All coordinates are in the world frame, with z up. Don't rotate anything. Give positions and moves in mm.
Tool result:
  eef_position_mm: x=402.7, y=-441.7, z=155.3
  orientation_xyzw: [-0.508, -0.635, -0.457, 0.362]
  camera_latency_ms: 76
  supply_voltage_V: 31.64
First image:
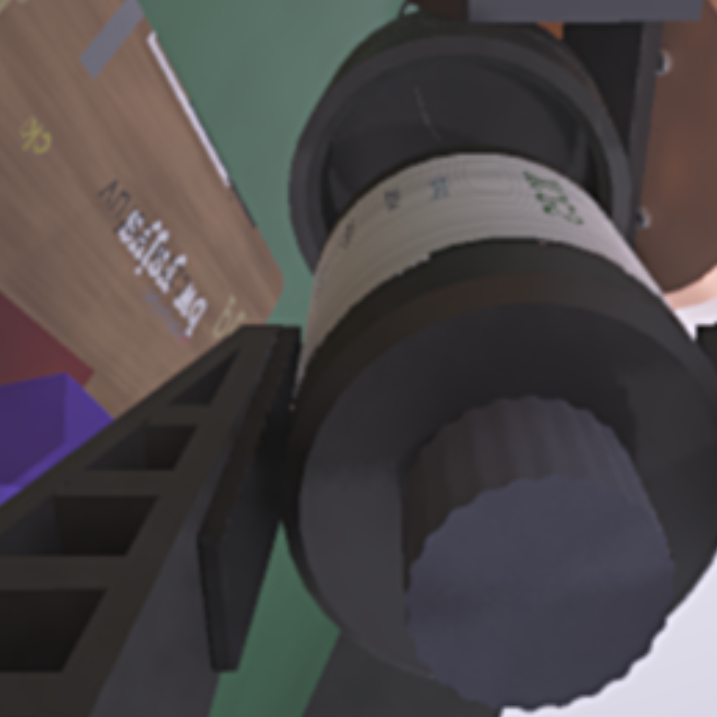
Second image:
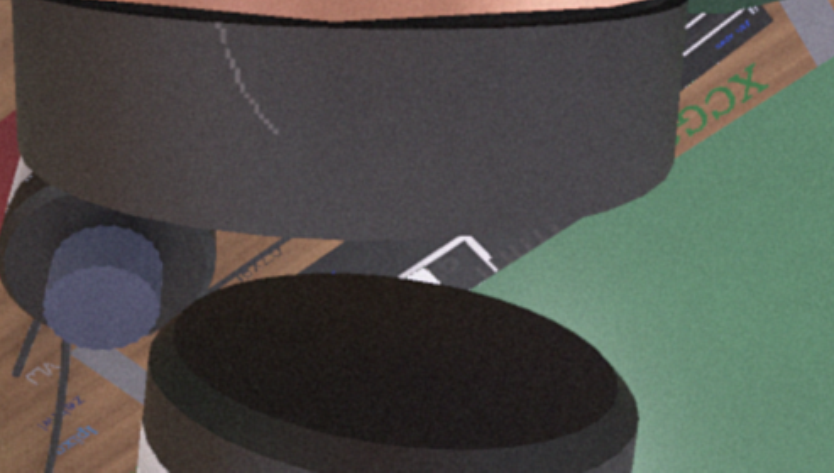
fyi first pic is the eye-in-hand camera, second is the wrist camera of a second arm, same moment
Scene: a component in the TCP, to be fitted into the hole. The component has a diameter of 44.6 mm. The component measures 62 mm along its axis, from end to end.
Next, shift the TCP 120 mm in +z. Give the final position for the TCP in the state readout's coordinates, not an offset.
x=402.7, y=-441.7, z=275.3
